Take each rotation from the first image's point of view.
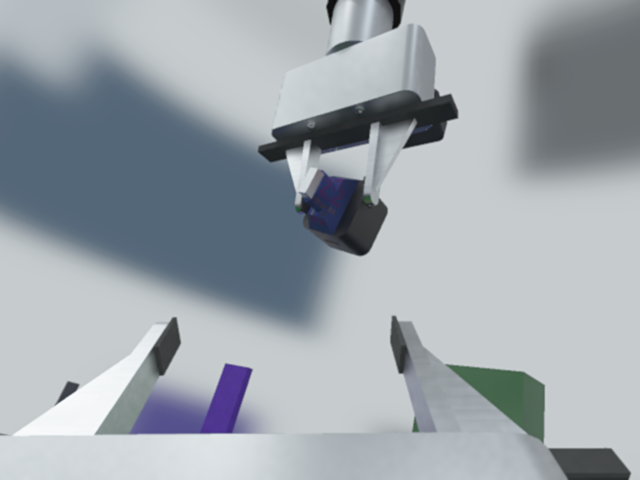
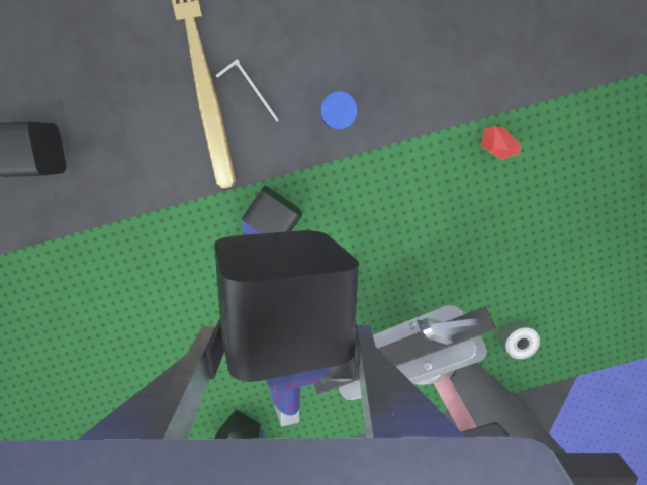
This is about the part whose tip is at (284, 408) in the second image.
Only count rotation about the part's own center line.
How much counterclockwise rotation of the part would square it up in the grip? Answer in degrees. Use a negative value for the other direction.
19.1
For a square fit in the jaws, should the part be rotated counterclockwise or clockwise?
counterclockwise
